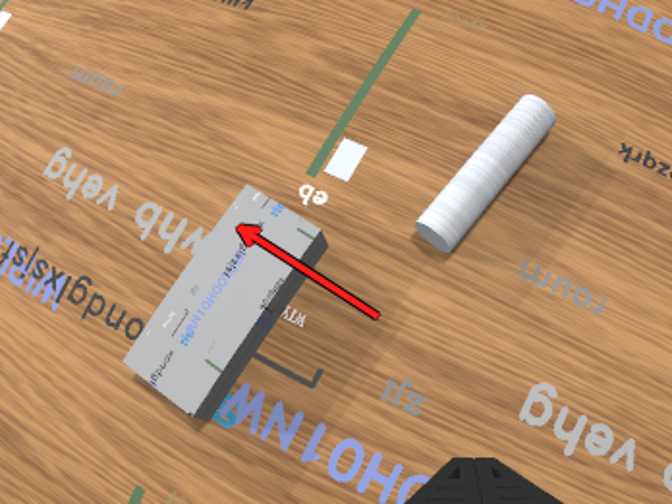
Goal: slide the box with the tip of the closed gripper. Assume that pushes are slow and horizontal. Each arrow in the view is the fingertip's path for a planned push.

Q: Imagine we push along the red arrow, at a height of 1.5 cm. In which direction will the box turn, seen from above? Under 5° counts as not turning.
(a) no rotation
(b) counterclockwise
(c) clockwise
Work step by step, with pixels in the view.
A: The push goes from (376, 315) to (240, 228).
In the view, it goes mostly left.
The center of mass is at (226, 302).
The push's line passes above the center of mass.
Pushing left, above the center of mass, turns it counterclockwise.
Answer: b
